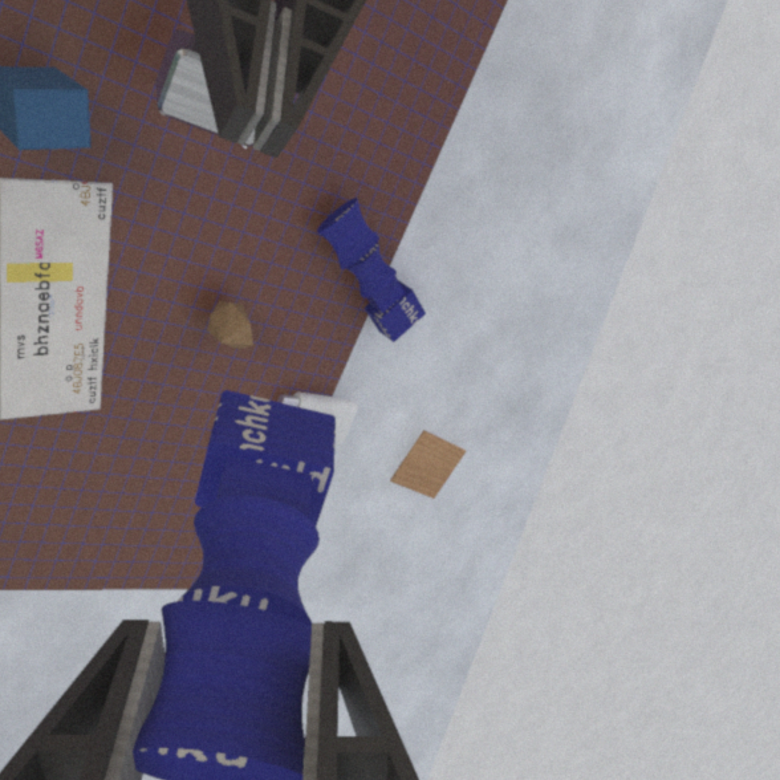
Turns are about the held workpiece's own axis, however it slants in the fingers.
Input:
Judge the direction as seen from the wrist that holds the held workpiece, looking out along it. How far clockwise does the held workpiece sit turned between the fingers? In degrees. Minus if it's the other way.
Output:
15
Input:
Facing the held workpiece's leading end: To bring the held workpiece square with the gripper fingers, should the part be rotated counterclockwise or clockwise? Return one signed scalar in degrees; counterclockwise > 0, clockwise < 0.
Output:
-15
